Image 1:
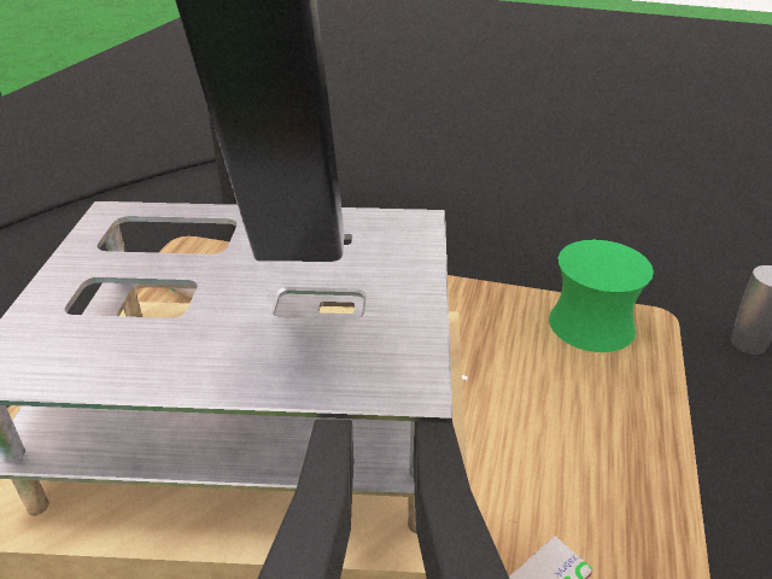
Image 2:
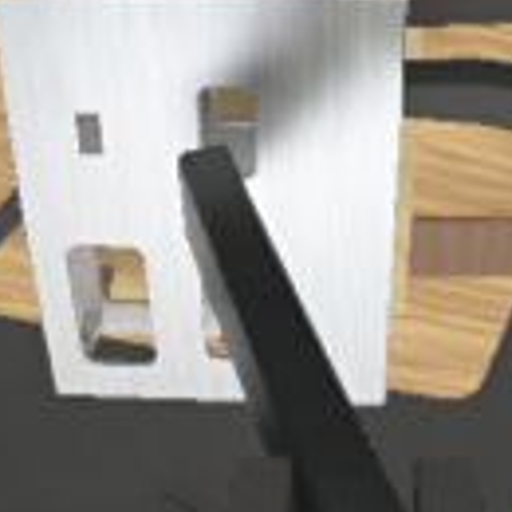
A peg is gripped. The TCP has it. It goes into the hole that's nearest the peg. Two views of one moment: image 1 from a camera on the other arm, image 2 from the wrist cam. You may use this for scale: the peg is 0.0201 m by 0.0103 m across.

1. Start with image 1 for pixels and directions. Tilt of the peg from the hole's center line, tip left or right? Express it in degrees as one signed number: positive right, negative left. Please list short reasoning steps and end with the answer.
Tip at (299, 243)
50 mm back along its center line: (260, 57)
If it were straight, that would be at (279, 13)
The difference has a component of 20.6 px left
At about 5.77 px/mm, that's 20.6 / 5.77 = 3.6 mm
Its back end leans asin(3.6 / 50) = 4° that way, so its tip points right
=> 4
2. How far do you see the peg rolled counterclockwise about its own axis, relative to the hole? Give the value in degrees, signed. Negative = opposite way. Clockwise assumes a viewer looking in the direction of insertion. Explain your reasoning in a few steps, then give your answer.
Across its tip, its midline runs from (255, 243) to (343, 243)
Matched to the hole, that would run from (255, 242) to (343, 244)
So it's rolled about 1° counterclockwise
=> 1
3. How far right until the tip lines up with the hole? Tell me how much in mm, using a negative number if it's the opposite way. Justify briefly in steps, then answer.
Tip at (299, 243), hole at (319, 302)
Gap along the axis ≈ 14.9 mm
Pushed straight in, it lands at (303, 295)
Its miss has a component of 15.0 px left
Scale that way ≈ 4.26 px/mm
Offset = 15.0 / 4.26 = 3.5 mm
=> 3.5
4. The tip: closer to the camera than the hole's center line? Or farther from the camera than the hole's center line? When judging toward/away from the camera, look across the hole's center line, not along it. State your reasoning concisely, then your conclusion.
Image 1: tip at (299, 243), hole at (319, 302)
Image 2: tip at (206, 193), hole at (226, 135)
Let g be the gap along the axis, d the offset away from image 1's camera, and s the offset to the right in image 1
s ≈ -3.5 mm
In image 1 it looks 13.7 mm out along the axis: 0.79 g + 0.61 d + 0.01 s = 13.7
In image 2 it looks -1.5 mm across the axis (right is positive): -0.92 d - 0.39 s = -1.5
Solving: g = 15.0 mm, d = 3.1 mm
=> Farther
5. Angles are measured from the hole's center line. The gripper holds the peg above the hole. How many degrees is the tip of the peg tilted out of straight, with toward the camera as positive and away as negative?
-19°
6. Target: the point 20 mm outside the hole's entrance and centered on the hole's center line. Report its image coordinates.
(314, 230)
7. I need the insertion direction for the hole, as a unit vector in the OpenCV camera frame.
[0.00, 0.82, 0.58]
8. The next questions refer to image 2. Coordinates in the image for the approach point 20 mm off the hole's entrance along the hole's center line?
(215, 189)
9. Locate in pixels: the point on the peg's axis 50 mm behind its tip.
(279, 366)
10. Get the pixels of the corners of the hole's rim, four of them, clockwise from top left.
(197, 89), (252, 89), (254, 180), (202, 179)
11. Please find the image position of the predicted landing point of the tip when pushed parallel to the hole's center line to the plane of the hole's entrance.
(215, 153)
